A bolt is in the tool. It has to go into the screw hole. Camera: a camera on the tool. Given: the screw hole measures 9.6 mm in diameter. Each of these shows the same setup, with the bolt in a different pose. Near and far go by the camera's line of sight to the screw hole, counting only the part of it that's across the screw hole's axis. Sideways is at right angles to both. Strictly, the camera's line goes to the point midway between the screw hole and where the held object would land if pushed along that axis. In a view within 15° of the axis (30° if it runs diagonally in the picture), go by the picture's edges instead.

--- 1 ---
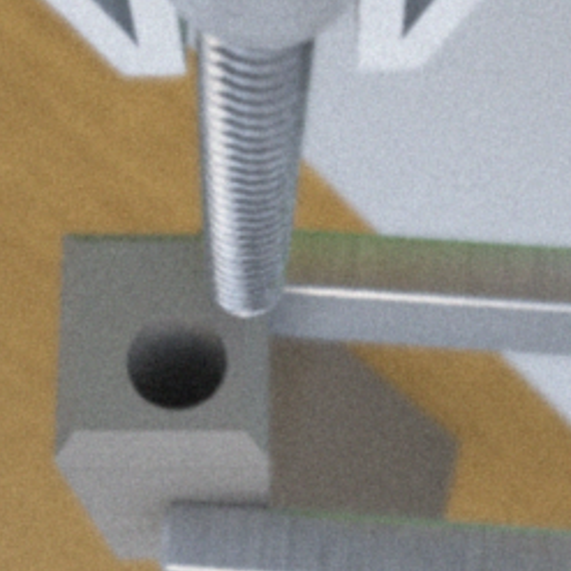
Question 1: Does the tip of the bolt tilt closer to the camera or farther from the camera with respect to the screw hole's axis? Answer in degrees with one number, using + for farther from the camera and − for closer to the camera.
1

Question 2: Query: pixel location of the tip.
[244, 280]

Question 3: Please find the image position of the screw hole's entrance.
[177, 362]

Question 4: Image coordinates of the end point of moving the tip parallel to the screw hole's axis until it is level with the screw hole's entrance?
[244, 281]

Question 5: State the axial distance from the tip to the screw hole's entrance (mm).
0 mm

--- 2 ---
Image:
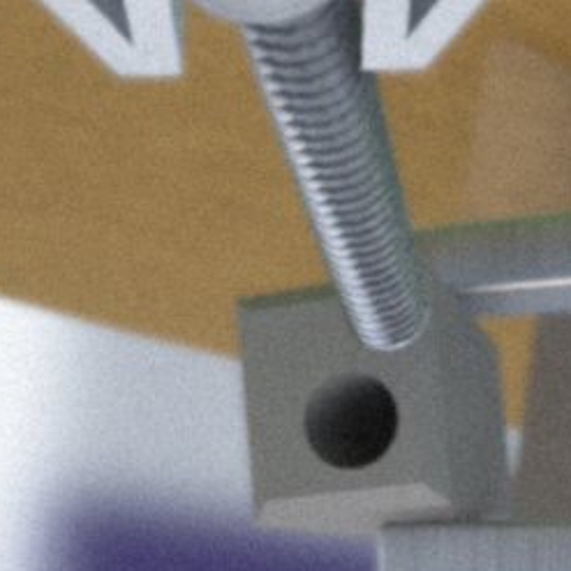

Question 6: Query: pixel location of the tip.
[388, 315]

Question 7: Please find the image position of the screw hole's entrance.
[350, 420]

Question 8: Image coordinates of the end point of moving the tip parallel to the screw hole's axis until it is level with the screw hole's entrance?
[394, 321]

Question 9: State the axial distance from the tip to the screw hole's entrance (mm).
3 mm

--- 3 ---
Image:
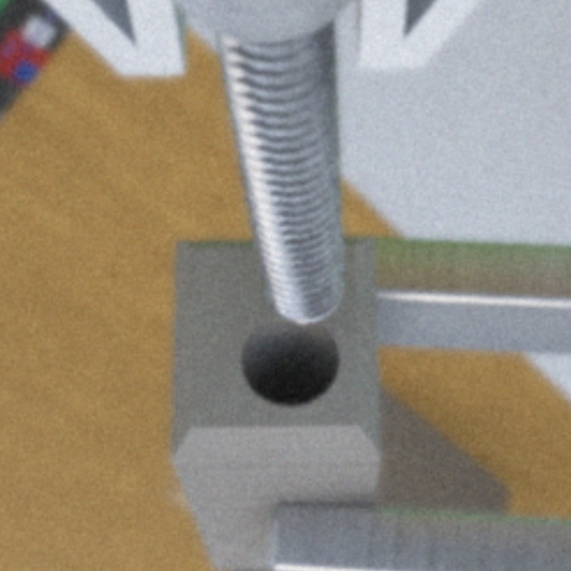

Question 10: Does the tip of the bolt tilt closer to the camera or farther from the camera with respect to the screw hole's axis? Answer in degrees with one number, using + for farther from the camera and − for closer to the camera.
1

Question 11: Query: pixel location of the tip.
[303, 287]

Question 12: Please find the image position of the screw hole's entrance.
[290, 360]

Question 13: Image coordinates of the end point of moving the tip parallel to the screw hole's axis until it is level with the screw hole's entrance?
[304, 300]

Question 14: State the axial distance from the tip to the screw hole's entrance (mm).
3 mm

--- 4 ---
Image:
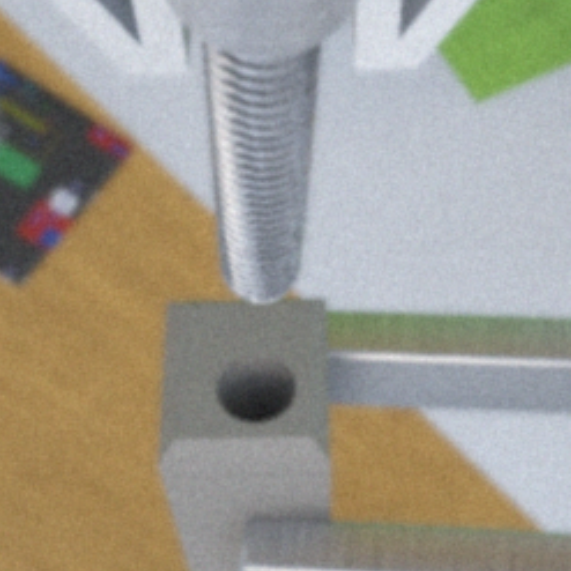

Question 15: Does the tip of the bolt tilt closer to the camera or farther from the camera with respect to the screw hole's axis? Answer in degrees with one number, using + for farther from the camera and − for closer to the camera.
15

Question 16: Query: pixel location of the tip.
[260, 266]

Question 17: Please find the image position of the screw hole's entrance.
[256, 388]

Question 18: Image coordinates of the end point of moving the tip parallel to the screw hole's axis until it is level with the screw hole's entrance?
[274, 412]

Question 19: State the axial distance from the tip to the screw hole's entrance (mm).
27 mm

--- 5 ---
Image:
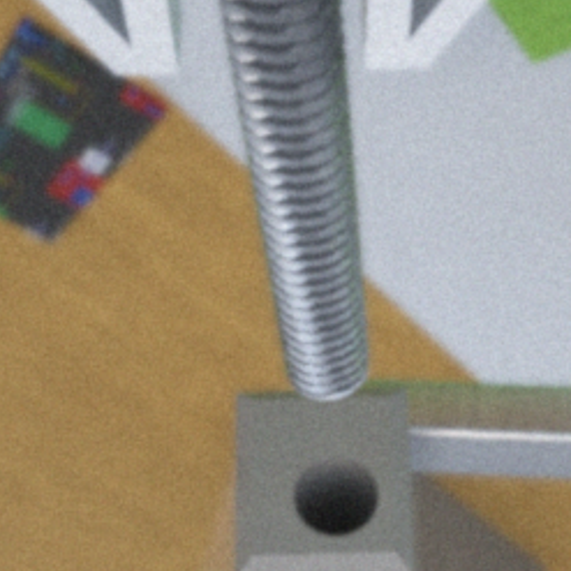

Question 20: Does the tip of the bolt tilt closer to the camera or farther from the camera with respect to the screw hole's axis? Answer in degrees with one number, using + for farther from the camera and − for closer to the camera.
-10

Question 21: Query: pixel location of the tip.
[327, 368]

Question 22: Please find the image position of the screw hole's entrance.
[336, 496]

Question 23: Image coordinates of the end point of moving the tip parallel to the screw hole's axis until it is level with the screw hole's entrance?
[334, 474]

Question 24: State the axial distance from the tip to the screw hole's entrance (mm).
26 mm

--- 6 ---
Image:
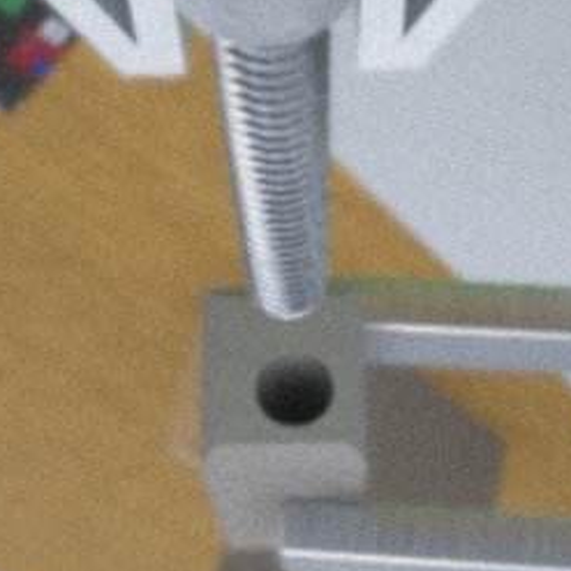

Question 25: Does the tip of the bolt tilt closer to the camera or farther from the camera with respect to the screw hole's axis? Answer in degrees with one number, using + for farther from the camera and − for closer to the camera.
0

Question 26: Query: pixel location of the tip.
[287, 282]

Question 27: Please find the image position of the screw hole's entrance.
[294, 389]

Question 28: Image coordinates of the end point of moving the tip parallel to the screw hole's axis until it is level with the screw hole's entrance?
[294, 389]

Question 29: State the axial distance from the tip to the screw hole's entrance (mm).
29 mm

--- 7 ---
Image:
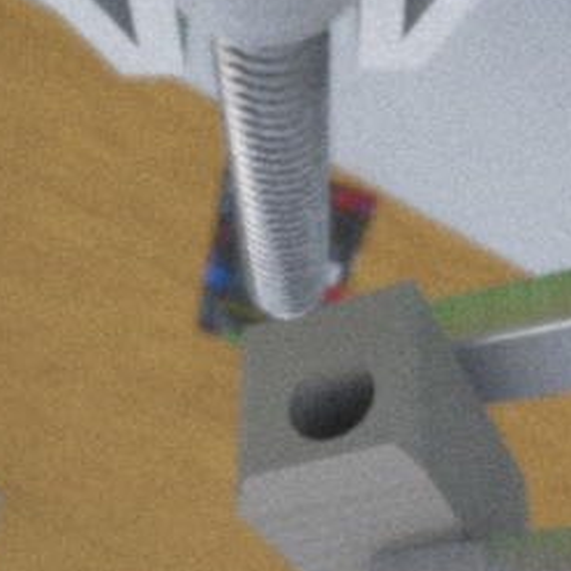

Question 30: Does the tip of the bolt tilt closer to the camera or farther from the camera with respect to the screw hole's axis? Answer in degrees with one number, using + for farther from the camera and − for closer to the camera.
25

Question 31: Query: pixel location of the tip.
[287, 282]

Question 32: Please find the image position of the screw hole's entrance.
[330, 399]

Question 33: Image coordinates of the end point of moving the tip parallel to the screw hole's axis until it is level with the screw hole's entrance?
[332, 346]

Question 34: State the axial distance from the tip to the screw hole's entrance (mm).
11 mm
